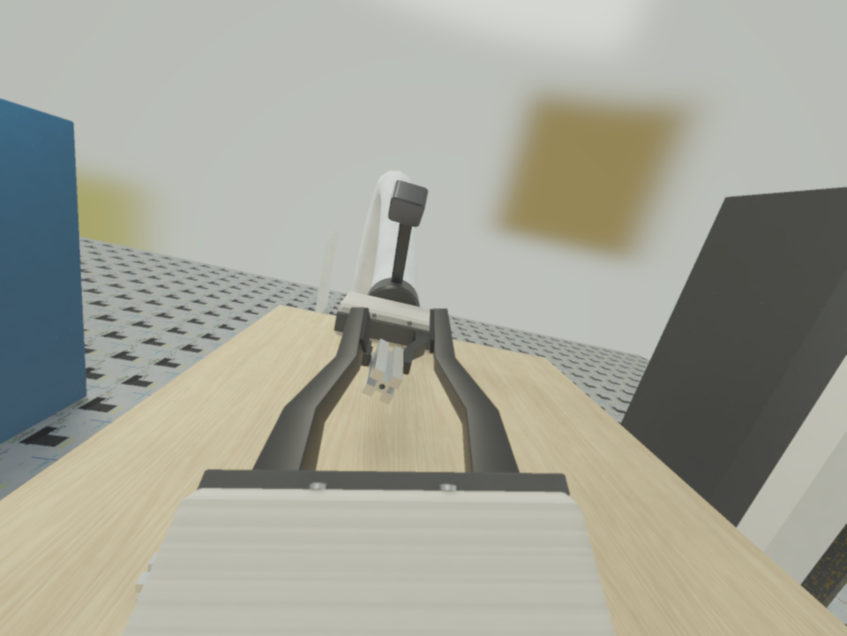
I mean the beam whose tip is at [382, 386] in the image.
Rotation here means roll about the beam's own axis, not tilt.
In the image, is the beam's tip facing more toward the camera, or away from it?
toward
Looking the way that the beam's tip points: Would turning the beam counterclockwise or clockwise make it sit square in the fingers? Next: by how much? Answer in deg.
clockwise, 15°
